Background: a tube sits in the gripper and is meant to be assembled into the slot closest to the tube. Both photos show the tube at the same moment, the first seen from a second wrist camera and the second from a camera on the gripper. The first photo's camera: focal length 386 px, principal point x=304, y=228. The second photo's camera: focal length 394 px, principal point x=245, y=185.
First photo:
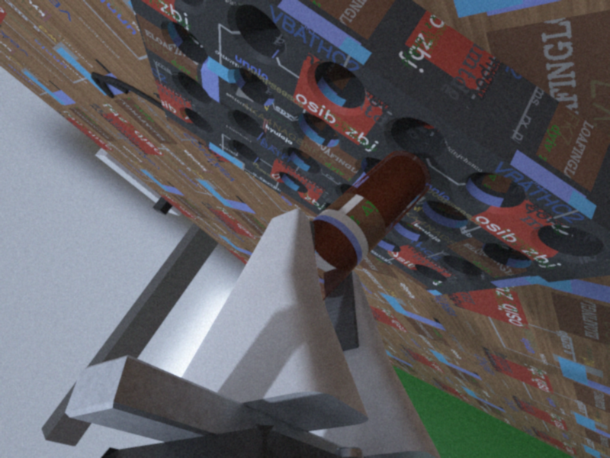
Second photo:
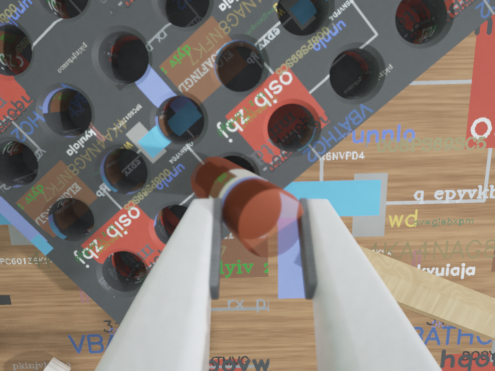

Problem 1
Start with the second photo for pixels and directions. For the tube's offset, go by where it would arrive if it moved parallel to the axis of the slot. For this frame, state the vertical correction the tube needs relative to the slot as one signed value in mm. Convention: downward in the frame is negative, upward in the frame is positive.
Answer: -1.9 mm
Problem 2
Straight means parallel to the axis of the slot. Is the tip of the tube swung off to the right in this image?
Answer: No.
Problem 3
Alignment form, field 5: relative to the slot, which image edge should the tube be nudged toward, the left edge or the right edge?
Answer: Right edge
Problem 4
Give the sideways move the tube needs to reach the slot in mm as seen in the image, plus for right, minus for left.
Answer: +7.6 mm
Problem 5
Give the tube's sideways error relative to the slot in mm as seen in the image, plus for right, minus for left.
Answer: -7.6 mm
